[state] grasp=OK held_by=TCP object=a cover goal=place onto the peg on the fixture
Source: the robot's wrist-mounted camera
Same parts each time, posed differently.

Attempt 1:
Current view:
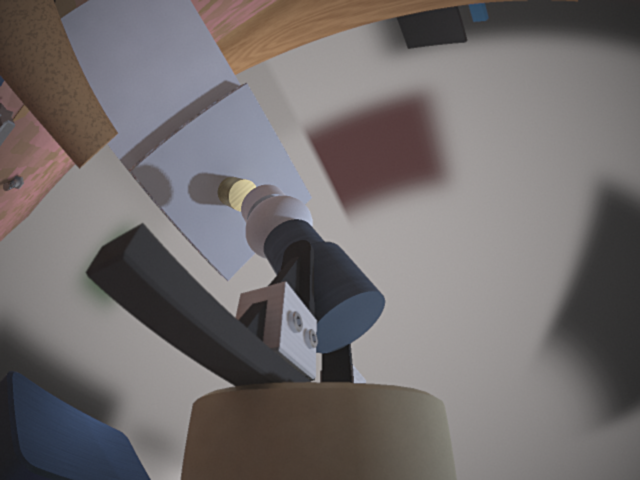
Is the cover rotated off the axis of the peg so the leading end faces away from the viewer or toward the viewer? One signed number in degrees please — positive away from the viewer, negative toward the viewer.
1
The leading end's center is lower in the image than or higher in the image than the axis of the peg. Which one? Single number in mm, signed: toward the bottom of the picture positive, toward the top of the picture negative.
1.3
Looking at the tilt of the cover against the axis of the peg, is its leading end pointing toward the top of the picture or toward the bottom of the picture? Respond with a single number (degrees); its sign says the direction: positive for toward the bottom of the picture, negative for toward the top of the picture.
-20
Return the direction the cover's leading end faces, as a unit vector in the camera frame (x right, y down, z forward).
[-0.48, -0.57, 0.67]
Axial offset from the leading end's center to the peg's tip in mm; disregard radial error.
25.7 mm

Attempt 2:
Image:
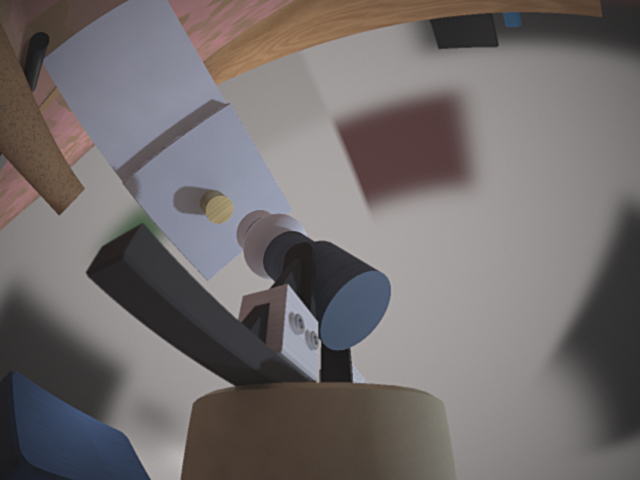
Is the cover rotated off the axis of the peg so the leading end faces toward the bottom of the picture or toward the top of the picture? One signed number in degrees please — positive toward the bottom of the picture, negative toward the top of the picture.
0
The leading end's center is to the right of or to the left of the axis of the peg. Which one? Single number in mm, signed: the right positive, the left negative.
6.8
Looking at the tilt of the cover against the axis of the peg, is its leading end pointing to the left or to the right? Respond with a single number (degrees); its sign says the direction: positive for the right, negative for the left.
0
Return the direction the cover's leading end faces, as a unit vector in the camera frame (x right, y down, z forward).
[-0.56, -0.35, 0.75]
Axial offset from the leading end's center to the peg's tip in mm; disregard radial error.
45.9 mm

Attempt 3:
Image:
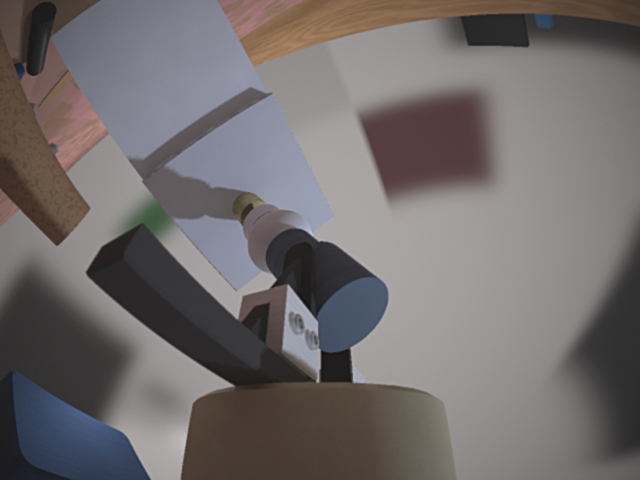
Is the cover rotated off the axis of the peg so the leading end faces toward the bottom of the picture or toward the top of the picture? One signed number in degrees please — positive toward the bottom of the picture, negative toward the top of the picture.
0
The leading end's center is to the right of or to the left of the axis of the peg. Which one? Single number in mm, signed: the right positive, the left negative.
0.0
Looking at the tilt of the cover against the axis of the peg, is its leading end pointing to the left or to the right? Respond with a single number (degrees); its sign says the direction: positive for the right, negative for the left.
0
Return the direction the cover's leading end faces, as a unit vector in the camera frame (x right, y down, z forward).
[-0.50, -0.41, 0.76]
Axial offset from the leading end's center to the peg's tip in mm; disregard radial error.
12.6 mm

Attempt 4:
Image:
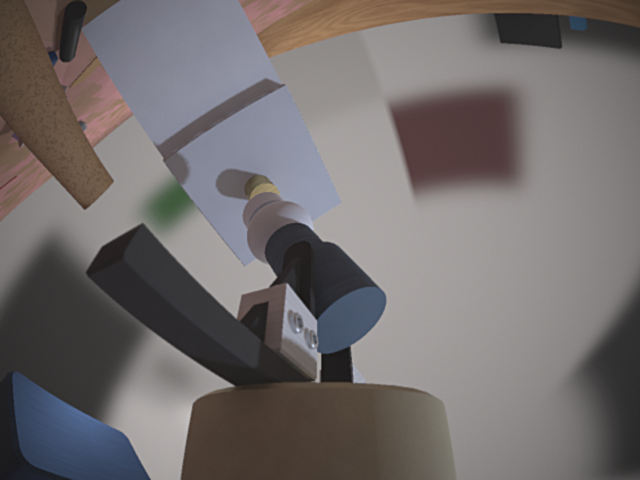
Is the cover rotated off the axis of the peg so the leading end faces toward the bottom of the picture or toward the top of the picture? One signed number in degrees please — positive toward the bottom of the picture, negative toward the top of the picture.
-4
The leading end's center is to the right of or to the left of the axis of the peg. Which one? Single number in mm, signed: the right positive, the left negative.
-7.4
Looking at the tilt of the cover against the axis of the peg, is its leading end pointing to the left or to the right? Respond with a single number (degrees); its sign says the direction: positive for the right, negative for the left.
-5
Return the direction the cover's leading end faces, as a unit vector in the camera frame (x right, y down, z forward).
[-0.48, -0.52, 0.71]
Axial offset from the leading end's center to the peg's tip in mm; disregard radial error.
28.6 mm

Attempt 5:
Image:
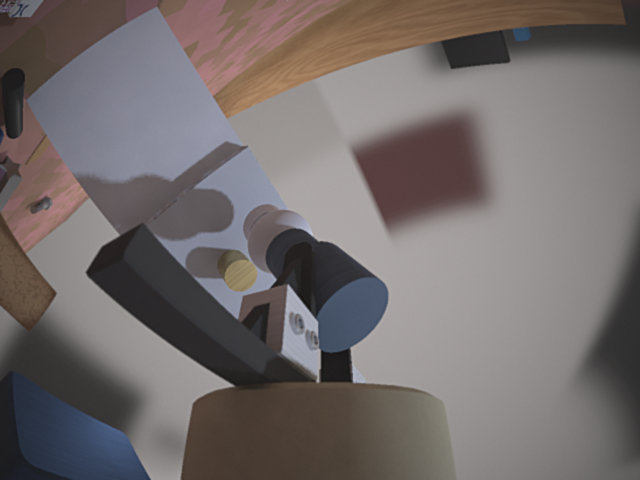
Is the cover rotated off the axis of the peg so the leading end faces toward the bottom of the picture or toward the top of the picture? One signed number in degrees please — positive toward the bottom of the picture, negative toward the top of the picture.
-9
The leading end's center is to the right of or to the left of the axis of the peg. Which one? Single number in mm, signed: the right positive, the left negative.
14.0
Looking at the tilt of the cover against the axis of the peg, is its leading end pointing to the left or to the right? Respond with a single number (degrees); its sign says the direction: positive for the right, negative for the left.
1
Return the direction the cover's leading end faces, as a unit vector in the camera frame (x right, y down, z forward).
[-0.50, -0.41, 0.76]
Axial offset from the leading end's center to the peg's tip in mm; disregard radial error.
3.5 mm

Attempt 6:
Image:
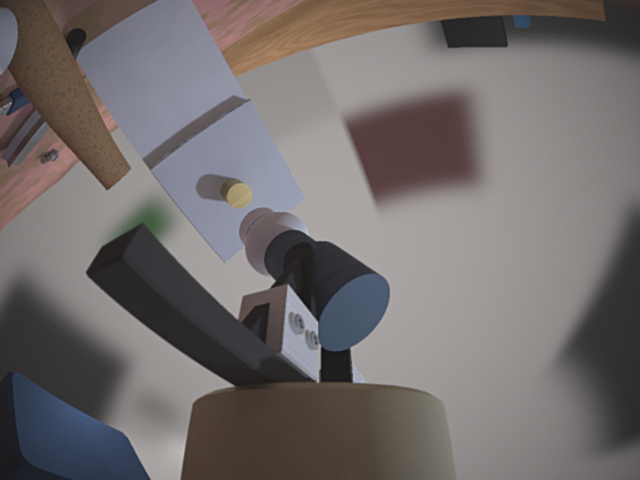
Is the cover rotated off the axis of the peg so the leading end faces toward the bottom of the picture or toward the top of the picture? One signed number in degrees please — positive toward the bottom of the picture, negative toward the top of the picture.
0
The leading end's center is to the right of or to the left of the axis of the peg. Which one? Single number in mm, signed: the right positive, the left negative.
-8.6
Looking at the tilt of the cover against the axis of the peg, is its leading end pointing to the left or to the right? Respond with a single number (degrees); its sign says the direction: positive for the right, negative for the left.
0
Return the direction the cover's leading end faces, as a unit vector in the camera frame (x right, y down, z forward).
[-0.54, -0.38, 0.75]
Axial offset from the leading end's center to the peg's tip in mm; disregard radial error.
59.7 mm

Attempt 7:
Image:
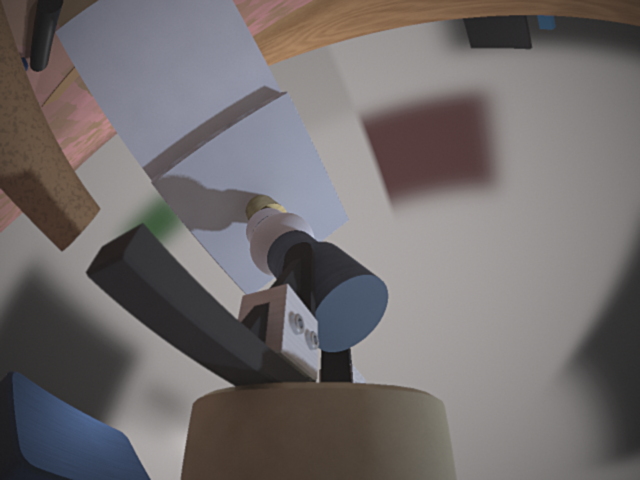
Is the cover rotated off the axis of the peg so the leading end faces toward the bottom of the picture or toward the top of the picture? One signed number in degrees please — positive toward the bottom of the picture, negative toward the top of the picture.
2
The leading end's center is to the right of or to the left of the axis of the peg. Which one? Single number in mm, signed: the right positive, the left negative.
-3.9
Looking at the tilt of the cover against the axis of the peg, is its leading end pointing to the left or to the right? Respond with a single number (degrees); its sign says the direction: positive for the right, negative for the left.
1
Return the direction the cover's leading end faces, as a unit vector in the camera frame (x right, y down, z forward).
[-0.48, -0.38, 0.79]
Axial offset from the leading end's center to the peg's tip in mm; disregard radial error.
3.0 mm

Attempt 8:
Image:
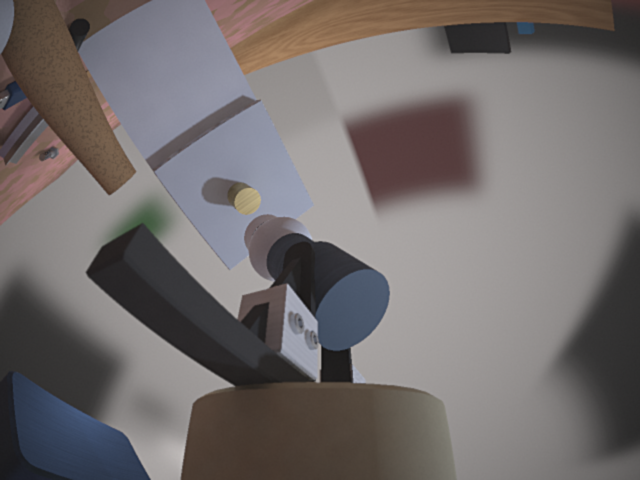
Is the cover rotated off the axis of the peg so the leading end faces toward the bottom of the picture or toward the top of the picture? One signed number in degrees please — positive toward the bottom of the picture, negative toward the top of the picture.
4
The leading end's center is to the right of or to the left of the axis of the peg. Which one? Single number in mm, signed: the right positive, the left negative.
-7.8
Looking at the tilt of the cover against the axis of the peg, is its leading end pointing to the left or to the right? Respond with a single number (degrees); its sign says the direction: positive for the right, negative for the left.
2
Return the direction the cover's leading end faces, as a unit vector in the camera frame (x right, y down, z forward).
[-0.50, -0.32, 0.80]
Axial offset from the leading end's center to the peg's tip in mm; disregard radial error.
47.7 mm
